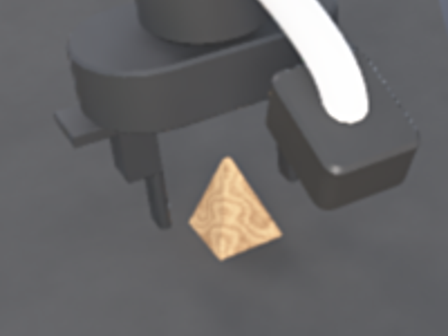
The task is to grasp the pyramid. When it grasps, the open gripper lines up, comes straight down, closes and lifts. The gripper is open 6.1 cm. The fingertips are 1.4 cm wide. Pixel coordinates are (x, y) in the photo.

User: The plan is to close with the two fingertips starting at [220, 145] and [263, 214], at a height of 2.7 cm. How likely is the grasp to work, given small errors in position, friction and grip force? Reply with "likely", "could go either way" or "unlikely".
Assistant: could go either way
